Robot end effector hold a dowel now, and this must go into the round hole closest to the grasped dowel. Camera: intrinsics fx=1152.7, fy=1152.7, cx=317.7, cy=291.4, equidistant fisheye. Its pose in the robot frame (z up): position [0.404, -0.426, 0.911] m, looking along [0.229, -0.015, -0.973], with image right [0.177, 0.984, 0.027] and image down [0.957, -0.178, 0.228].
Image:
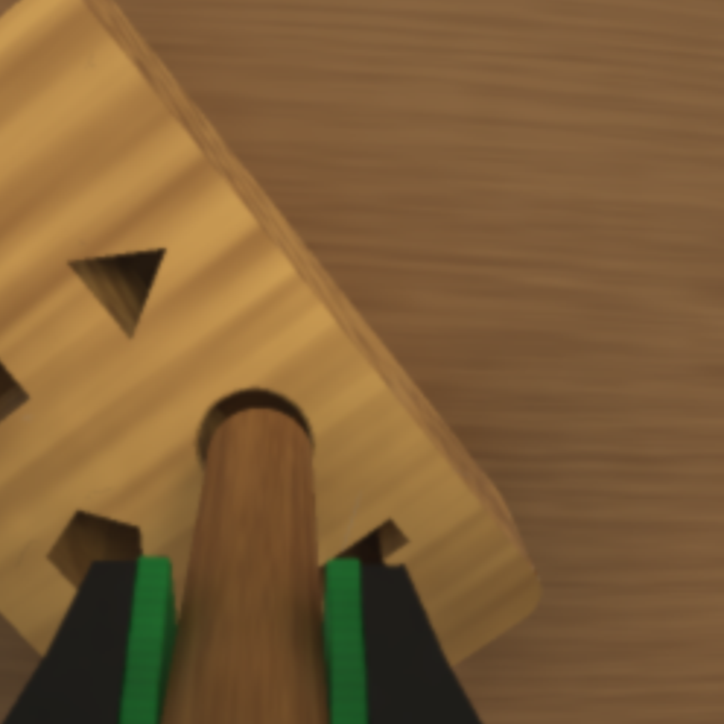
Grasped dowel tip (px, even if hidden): (260, 455)
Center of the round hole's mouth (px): (254, 444)
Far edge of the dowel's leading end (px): (257, 495)
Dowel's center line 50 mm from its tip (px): (246, 712)
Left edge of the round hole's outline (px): (198, 440)
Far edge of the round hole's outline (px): (251, 495)
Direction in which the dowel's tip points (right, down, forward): [-0.03, -0.23, 0.97]
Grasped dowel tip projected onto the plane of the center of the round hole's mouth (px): (260, 448)
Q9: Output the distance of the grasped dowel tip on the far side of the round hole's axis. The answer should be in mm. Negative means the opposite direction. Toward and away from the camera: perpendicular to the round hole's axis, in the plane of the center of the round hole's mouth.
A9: 0
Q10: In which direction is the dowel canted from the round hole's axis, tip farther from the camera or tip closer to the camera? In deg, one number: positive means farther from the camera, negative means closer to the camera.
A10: 0
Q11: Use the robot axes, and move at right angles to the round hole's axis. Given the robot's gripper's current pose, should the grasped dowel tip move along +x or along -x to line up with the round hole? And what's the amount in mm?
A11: -x, 1 mm
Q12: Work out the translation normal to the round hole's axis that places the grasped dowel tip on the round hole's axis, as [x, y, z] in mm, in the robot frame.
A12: [-0.6, -0.6, 0.0]
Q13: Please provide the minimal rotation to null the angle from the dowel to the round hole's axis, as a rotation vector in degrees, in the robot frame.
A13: [0, 0, 0]
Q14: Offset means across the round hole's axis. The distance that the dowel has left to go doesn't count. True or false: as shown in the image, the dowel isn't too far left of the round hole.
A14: True
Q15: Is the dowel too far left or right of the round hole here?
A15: right
